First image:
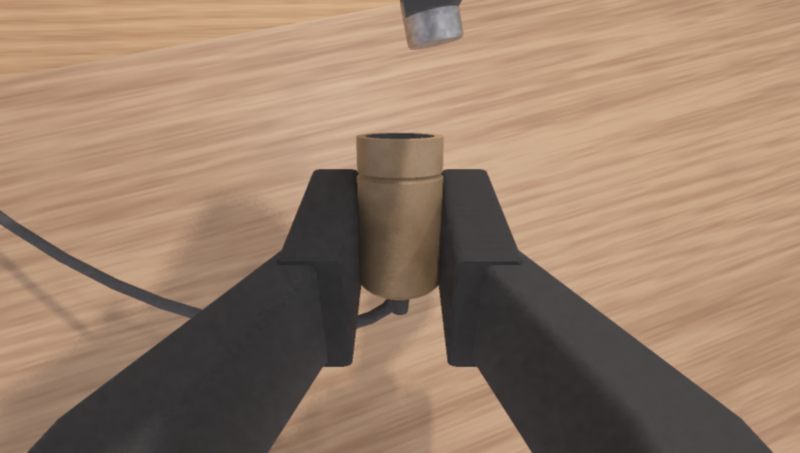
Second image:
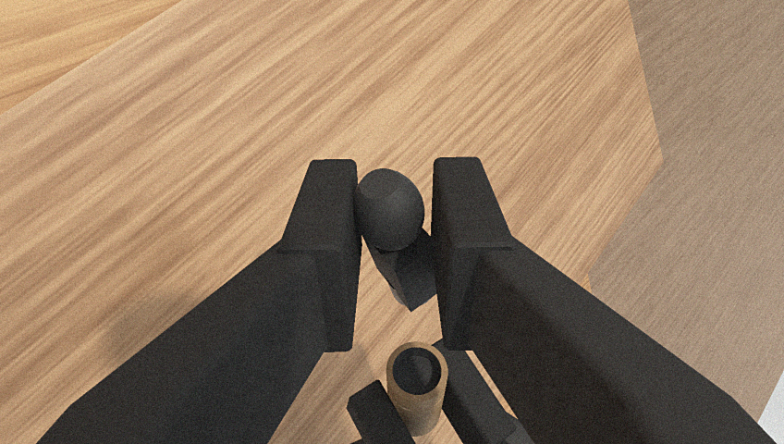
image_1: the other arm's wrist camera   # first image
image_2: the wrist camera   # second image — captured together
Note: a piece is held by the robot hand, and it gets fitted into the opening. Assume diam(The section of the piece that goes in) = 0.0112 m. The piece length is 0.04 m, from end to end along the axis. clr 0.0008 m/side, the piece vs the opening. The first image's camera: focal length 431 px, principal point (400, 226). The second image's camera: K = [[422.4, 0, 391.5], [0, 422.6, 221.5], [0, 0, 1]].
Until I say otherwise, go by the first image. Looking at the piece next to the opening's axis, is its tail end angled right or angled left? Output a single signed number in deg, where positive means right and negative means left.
-12
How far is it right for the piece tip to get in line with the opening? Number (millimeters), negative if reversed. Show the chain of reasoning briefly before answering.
Tip at (436, 43), opening at (399, 135)
Gap along the axis ≈ 17.0 mm
Pushed straight in, it lands at (434, 130)
Its miss has a component of 33.9 px right
Scale that way ≈ 5.09 px/mm
Offset = 33.9 / 5.09 = 6.7 mm
Answer: -6.7
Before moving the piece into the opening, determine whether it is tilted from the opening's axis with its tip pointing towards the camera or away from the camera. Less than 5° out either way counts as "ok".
ok
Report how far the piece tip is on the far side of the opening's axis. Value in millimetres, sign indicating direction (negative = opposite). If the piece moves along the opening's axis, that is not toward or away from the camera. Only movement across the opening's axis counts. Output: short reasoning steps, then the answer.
The first image: tip at (436, 43), opening at (399, 135)
The second image: tip at (413, 287), opening at (416, 370)
Let g be the gap along the axis, d the offset away from the first image's camera, and s the offset to the right in the first image
s ≈ 6.7 mm
In the first image it looks 18.0 mm out along the axis: 1.0 g + 0.08 d = 18.0
In the second image it looks 19.6 mm out along the axis: 0.4 g + 0.74 d + 0.54 s = 19.6
Solving: g = 17.0 mm, d = 12.4 mm
Answer: 12.4
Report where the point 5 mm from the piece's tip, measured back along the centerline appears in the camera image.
(431, 16)
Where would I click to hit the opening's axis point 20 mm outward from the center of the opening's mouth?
(399, 15)
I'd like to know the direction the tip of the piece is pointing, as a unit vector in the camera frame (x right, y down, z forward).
[0.20, 0.94, 0.27]
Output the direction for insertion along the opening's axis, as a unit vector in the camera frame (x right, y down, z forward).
[0.00, 0.96, 0.29]
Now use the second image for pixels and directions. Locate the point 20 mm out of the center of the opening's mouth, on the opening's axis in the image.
(419, 333)
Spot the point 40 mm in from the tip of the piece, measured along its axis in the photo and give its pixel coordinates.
(379, 184)
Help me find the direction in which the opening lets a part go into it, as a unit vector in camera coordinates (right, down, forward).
[0.02, 0.68, 0.74]
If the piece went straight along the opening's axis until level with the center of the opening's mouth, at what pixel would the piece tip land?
(412, 321)
